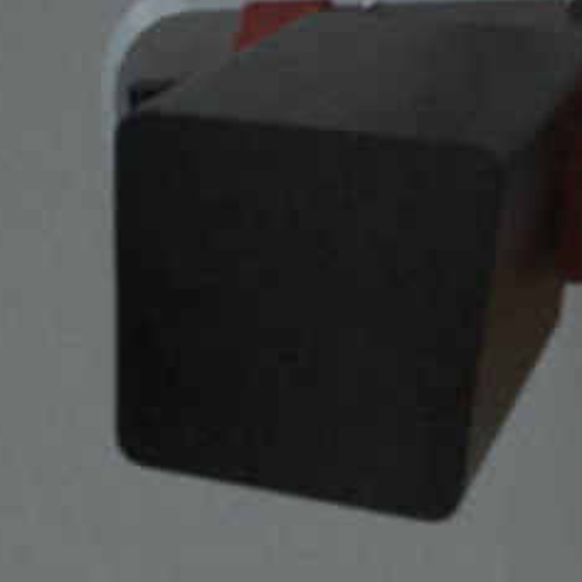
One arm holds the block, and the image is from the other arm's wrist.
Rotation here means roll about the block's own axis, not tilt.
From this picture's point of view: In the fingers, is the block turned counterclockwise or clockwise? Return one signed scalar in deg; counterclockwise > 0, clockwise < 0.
-5.6
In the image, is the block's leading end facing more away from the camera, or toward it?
toward
